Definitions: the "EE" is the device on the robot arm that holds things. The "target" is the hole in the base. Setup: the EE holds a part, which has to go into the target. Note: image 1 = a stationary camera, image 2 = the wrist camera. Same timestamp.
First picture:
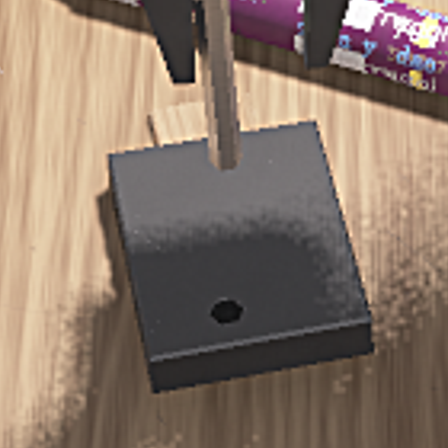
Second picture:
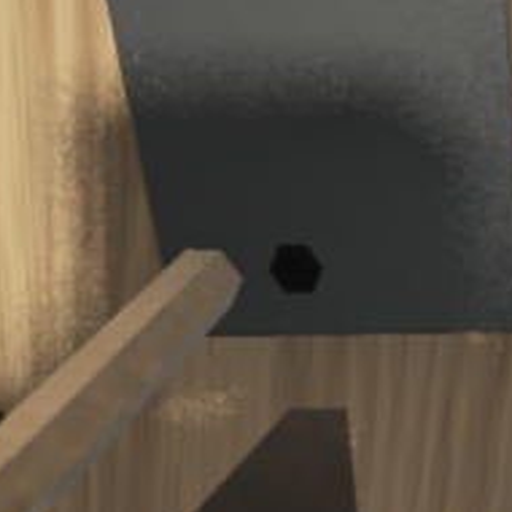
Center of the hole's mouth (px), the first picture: (226, 311)
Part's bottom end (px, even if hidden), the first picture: (226, 160)
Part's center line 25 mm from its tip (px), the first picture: (219, 86)
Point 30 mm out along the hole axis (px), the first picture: (222, 219)
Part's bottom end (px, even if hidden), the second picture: (210, 276)
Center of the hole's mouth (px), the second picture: (295, 269)
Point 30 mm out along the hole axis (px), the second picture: (221, 347)
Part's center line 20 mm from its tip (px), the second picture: (129, 360)
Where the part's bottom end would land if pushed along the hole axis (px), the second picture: (306, 192)
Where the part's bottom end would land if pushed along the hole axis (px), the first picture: (232, 274)
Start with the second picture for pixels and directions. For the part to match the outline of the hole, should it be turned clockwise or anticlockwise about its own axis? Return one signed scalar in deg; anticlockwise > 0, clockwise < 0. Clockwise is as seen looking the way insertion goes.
1
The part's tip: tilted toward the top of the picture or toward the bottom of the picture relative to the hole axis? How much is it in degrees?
4° up
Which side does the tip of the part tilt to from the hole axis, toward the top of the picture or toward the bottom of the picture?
Up
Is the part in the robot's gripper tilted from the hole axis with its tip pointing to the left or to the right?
Right
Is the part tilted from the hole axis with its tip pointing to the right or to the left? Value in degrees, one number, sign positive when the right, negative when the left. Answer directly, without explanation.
2
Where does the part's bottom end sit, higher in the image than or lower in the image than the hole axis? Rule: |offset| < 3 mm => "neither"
Higher
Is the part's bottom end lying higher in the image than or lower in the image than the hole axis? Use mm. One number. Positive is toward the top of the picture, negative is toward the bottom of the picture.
10.4
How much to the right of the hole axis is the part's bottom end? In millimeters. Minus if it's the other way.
2.7
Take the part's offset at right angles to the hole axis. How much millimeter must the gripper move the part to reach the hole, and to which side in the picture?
2.7 mm to the left
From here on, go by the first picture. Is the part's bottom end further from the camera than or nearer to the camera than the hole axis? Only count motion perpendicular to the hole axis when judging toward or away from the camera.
Further
